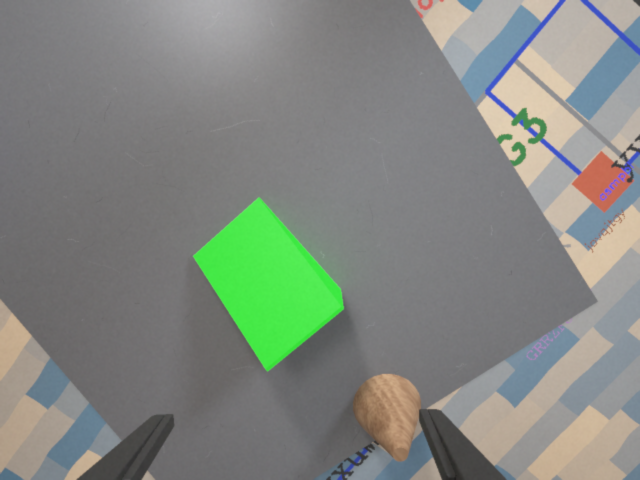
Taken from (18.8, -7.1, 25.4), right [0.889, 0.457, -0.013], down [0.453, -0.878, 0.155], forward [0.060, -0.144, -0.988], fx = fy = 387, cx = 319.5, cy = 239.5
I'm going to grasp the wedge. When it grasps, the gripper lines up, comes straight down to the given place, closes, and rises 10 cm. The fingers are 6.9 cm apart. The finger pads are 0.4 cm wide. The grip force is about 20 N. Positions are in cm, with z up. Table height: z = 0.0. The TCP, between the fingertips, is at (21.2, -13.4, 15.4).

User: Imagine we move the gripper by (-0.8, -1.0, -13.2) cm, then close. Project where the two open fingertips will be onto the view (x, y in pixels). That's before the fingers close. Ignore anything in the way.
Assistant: (238, 296) and (349, 294)

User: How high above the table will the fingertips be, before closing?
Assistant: 2.2 cm

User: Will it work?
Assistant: No
